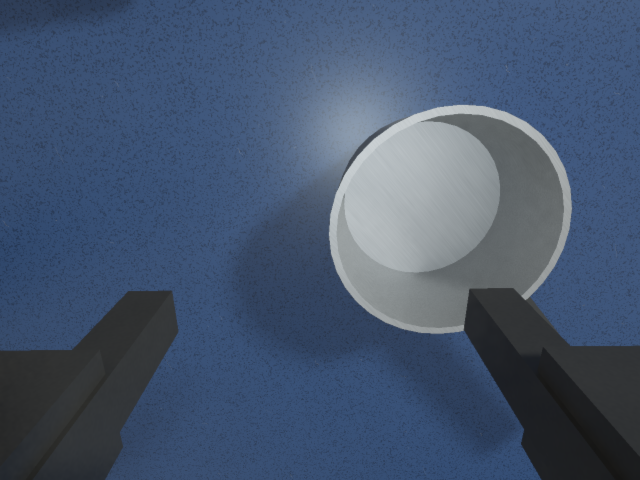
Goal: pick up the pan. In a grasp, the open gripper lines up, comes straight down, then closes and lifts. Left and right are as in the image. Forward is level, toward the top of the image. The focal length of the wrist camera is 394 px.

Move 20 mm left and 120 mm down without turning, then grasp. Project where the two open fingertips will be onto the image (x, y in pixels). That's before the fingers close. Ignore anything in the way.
(213, 198) and (356, 197)

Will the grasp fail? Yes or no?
No
